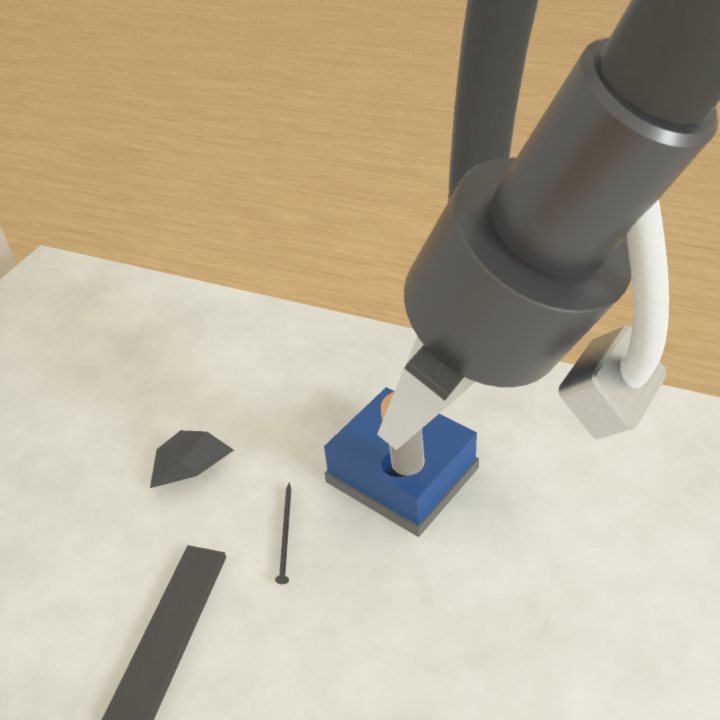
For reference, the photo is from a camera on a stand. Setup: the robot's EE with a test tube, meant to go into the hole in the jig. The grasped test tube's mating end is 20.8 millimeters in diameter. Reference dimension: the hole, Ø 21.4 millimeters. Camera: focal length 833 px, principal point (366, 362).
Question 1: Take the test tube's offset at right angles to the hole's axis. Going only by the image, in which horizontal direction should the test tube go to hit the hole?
Leftward
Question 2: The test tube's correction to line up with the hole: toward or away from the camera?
Away
